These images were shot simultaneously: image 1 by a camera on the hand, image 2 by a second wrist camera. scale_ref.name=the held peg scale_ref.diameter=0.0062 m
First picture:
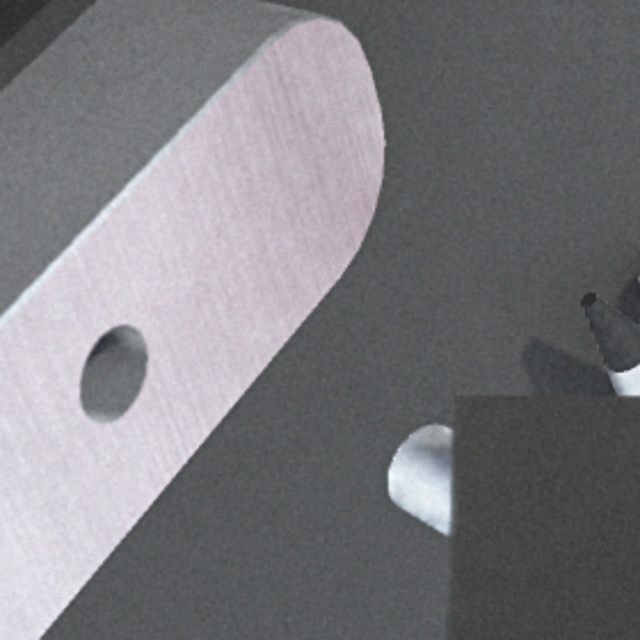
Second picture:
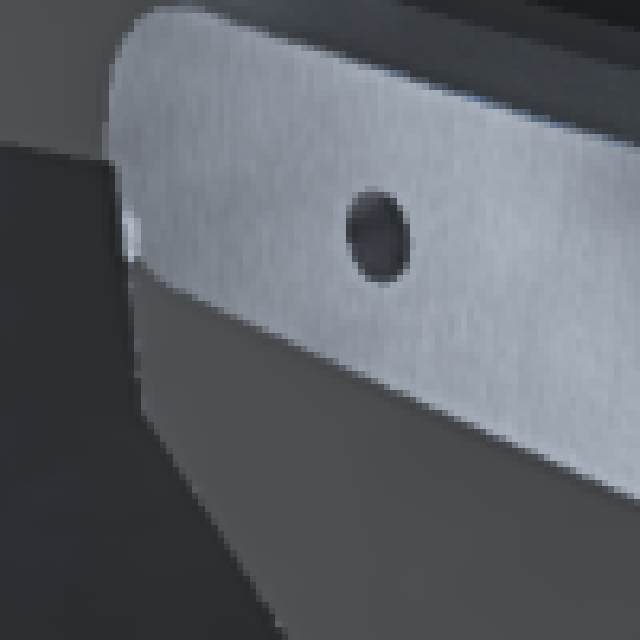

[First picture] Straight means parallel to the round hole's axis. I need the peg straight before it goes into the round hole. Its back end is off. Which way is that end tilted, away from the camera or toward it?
Toward the camera.
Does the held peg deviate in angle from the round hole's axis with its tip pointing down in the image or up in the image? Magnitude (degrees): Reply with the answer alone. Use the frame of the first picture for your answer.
up, 9°
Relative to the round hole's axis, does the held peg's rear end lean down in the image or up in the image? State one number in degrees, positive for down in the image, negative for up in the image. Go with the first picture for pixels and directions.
9
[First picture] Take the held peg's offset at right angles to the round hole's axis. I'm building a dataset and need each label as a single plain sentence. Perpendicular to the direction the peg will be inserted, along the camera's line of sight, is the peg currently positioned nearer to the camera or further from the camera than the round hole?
It is positioned further from the camera.
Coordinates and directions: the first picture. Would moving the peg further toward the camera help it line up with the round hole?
Yes
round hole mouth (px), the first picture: (114, 374)
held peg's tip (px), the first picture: (419, 465)
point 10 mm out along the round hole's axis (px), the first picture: (227, 412)
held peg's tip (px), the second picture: (107, 226)
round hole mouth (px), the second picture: (378, 236)
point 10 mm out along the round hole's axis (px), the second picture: (276, 258)
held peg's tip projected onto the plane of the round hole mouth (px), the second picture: (351, 180)
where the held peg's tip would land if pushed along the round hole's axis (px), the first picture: (156, 376)
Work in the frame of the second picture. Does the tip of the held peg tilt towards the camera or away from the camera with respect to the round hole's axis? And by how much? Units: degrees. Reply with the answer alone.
away, 12°
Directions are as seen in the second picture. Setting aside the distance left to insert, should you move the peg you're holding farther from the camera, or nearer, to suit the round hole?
Nearer
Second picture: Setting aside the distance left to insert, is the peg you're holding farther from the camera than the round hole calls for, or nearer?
Farther
